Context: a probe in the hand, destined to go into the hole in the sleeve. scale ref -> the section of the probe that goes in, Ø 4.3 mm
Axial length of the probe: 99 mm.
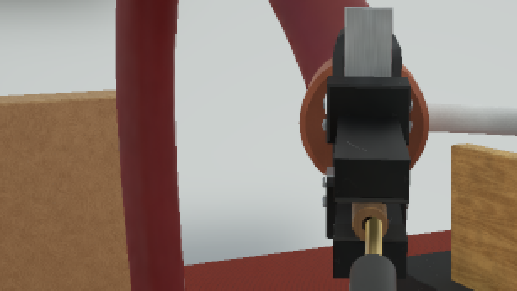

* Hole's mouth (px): [370, 224]
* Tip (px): [374, 217]
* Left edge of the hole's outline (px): [361, 225]
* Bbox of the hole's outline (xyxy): [361, 216, 378, 233]
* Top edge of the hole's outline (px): [370, 216]
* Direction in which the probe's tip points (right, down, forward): [0.00, -0.48, 0.88]

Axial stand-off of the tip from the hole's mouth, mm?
Unclear when looking along the axis: probably 5 to 32 mm. A side view would settle it.
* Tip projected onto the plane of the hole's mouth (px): [373, 209]
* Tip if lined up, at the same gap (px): [370, 233]
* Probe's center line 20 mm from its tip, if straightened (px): [376, 236]

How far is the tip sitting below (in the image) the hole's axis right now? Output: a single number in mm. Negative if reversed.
-5

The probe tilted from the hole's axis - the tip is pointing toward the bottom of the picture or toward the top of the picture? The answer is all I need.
Up

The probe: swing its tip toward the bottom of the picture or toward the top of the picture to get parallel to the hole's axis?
Down
